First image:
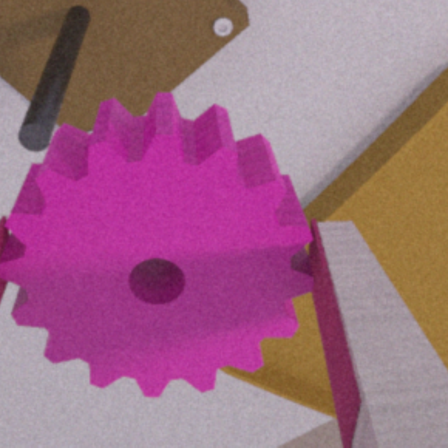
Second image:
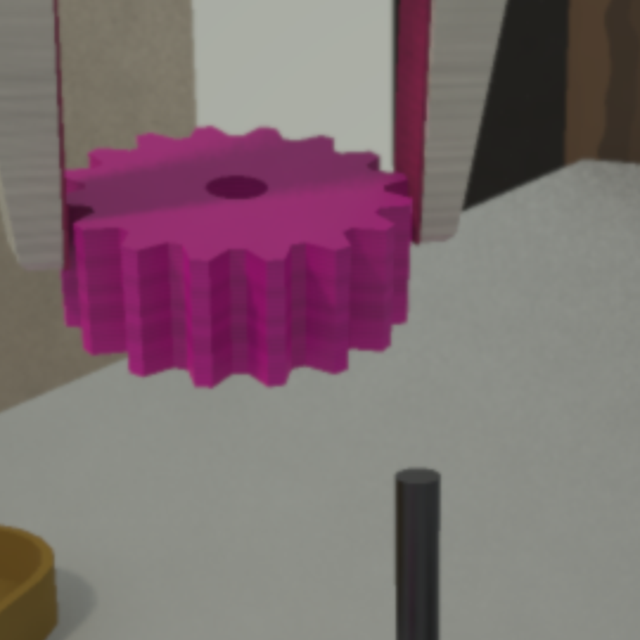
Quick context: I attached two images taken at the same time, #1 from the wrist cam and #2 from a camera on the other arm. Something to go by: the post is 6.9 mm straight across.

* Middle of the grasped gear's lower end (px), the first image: [158, 223]
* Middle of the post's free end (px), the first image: [33, 138]
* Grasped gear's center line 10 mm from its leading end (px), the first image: [157, 255]
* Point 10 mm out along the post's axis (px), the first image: [23, 166]
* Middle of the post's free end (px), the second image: [417, 475]
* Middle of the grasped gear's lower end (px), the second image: [239, 306]
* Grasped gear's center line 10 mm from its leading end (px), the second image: [238, 239]
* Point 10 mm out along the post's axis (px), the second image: [417, 413]
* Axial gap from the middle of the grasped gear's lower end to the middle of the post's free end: 30 mm
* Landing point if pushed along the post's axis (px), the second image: [246, 507]
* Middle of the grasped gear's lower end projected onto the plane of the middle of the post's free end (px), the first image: [165, 127]
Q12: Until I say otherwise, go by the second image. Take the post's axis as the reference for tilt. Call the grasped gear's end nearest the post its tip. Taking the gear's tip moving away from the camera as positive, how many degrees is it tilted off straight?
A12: 12°
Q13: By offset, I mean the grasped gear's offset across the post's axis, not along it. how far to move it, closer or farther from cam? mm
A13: farther, 11 mm
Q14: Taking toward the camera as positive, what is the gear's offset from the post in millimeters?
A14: 11 mm
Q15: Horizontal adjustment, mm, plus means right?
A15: 25 mm
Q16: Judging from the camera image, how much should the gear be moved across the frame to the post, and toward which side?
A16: 25 mm toward the right
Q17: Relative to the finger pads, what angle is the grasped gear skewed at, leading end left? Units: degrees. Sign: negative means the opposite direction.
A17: -2
